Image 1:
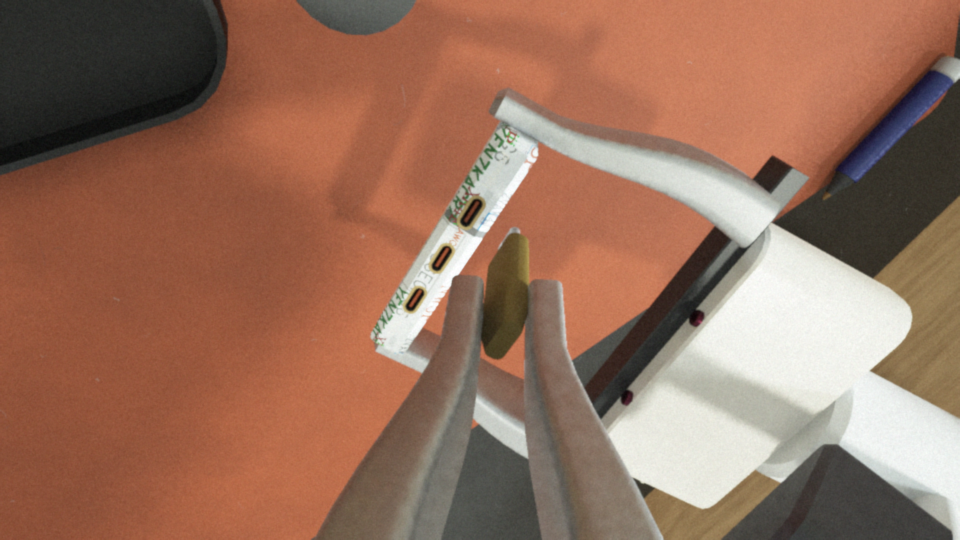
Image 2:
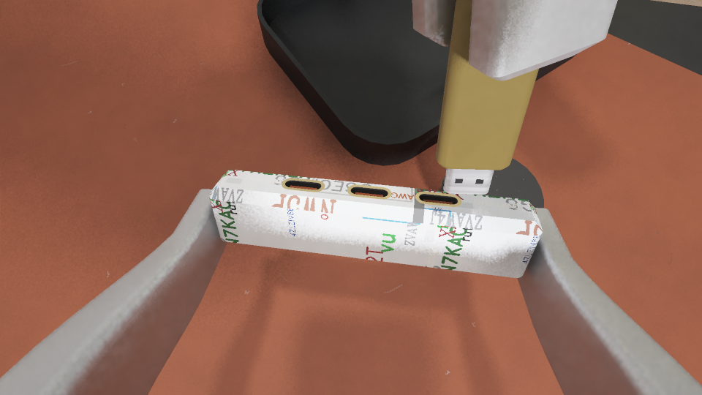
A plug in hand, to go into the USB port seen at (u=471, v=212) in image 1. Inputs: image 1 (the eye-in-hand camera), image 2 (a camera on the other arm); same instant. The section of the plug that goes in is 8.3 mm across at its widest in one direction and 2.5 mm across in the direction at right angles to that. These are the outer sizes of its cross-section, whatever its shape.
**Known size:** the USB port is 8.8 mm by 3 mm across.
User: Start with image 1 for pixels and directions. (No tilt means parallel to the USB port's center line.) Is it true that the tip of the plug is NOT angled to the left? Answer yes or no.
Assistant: no
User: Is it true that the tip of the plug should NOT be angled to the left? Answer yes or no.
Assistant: yes
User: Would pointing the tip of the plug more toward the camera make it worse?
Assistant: Yes
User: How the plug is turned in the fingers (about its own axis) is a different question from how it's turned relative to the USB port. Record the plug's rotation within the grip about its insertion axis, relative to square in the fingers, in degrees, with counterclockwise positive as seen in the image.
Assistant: -27°
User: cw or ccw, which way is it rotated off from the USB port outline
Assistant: ccw
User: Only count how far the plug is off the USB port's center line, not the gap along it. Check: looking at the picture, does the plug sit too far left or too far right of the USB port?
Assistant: Too far right
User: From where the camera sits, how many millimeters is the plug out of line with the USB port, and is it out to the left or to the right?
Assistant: 10.9 mm, to the right
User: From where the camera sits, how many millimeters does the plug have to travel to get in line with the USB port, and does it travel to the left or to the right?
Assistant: 10.9 mm, to the left
